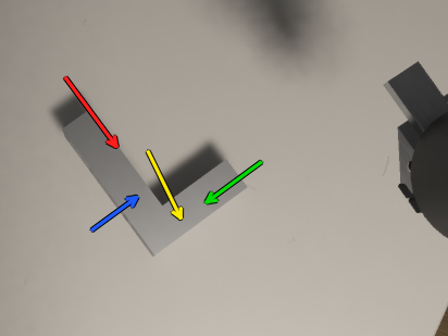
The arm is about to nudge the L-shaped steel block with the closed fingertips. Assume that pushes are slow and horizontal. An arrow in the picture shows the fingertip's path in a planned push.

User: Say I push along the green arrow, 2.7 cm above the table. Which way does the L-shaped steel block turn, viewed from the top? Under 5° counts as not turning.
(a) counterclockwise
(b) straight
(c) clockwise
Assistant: c
